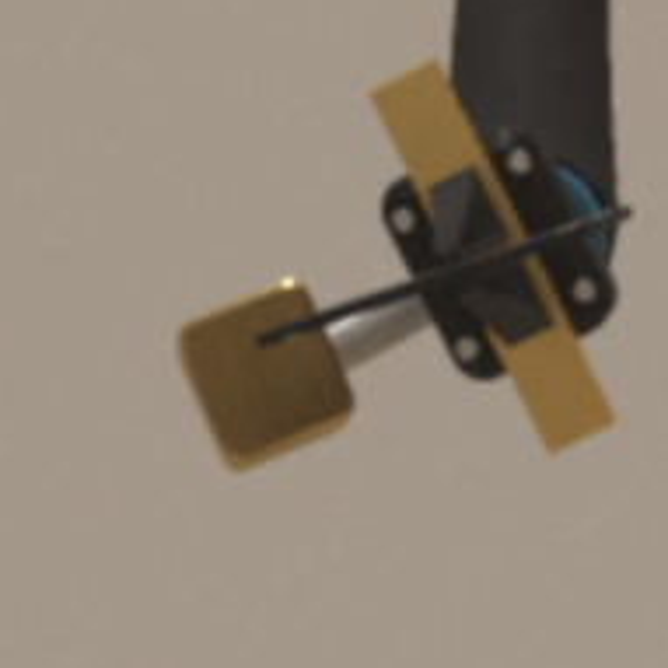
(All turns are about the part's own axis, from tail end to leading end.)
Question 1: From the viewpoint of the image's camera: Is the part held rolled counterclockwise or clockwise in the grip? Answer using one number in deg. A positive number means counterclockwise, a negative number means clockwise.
-7
